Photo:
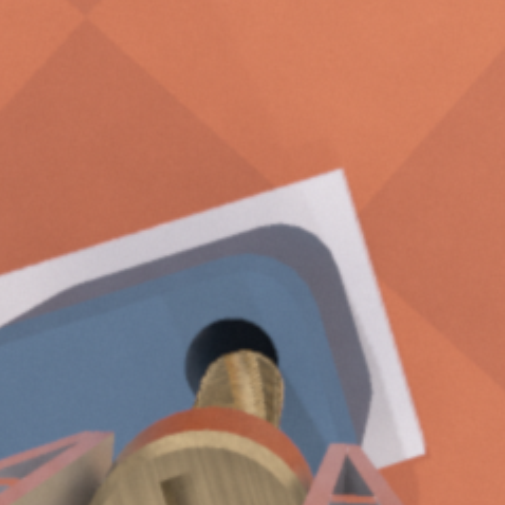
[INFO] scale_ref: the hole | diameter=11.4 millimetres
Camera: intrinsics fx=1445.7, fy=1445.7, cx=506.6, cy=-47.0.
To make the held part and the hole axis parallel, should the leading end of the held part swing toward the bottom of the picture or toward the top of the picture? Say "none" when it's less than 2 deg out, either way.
none

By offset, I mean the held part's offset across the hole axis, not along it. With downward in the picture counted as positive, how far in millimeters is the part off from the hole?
+2.5 mm

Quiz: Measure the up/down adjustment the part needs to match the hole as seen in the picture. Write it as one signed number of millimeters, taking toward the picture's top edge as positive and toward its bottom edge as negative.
+2.5 mm
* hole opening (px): [231, 365]
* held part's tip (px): [242, 392]
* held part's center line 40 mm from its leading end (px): [216, 488]
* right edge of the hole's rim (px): [279, 364]
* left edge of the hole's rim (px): [184, 365]
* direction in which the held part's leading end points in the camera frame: [-0.12, 0.08, 0.99]
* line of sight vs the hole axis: 14 deg
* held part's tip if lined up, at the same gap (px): [227, 371]
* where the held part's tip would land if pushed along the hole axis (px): [246, 385]
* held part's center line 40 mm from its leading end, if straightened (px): [182, 489]
